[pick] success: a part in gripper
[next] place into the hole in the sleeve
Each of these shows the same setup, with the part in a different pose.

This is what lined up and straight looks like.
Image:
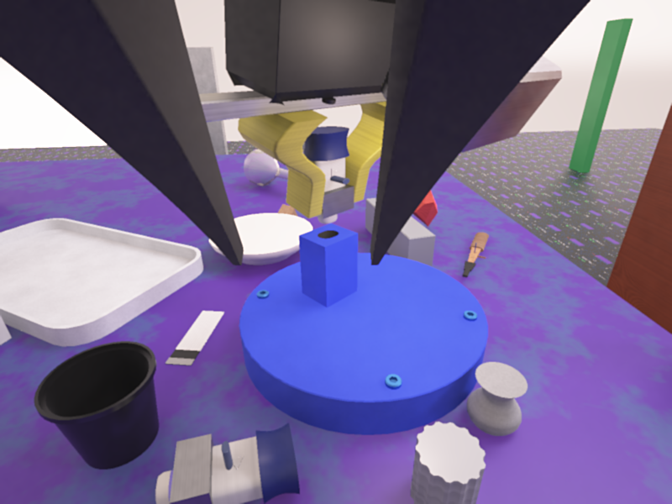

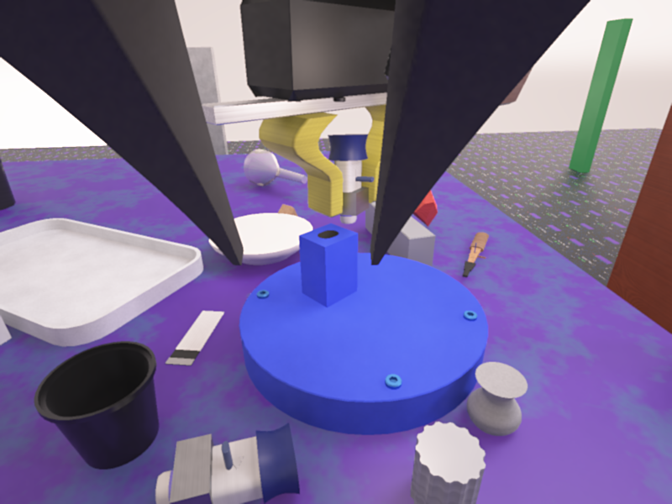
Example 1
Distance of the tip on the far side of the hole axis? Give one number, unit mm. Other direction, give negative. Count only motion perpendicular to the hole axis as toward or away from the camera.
8.4

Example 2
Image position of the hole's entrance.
(328, 234)

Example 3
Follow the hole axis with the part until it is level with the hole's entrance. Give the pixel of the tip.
(348, 227)

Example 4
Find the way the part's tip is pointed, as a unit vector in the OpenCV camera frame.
[0.01, 0.95, 0.32]

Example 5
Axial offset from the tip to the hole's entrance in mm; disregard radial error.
3.1 mm

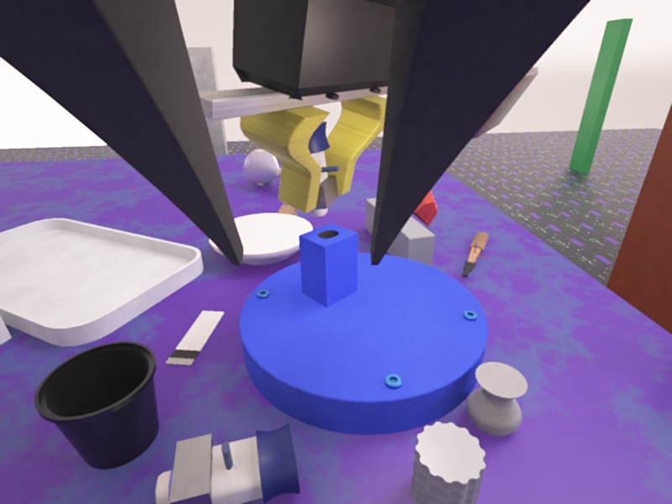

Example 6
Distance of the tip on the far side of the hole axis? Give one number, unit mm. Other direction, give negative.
6.2

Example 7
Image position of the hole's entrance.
(328, 234)

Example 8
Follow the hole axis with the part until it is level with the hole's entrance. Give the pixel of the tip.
(320, 229)

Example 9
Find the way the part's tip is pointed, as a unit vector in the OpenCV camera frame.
[0.13, 0.91, 0.40]

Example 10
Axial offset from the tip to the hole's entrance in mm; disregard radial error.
8.4 mm

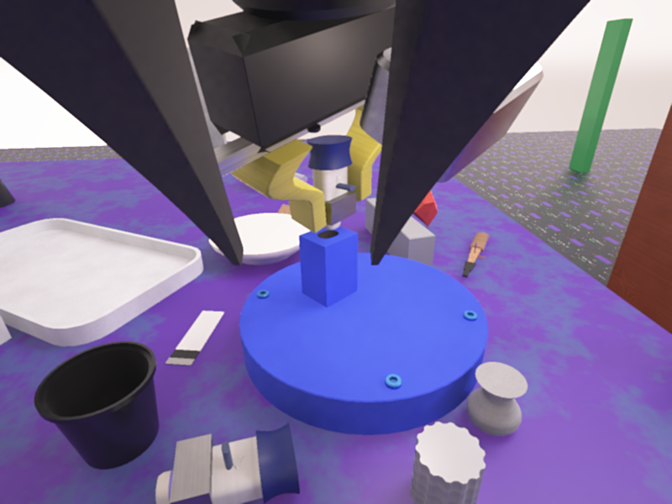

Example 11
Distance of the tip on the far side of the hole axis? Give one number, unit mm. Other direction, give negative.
3.2

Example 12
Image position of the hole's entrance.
(328, 234)

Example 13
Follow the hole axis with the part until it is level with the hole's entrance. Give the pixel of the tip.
(331, 231)

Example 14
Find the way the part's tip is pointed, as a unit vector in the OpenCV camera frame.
[0.02, 0.89, 0.46]

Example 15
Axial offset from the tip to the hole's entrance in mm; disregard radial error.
2.7 mm

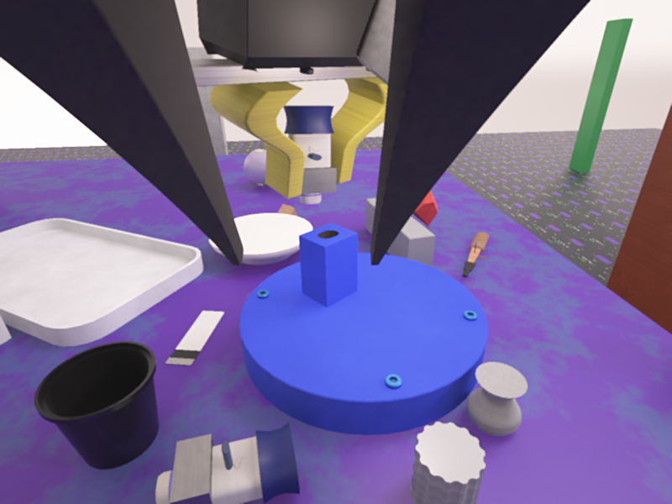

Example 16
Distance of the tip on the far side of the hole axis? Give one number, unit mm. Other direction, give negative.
-1.0

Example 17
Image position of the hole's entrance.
(328, 234)

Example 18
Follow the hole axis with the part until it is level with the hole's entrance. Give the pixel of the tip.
(312, 235)

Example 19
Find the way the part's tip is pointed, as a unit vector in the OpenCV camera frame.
[0.00, 0.94, 0.34]

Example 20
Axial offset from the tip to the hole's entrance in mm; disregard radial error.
16.9 mm
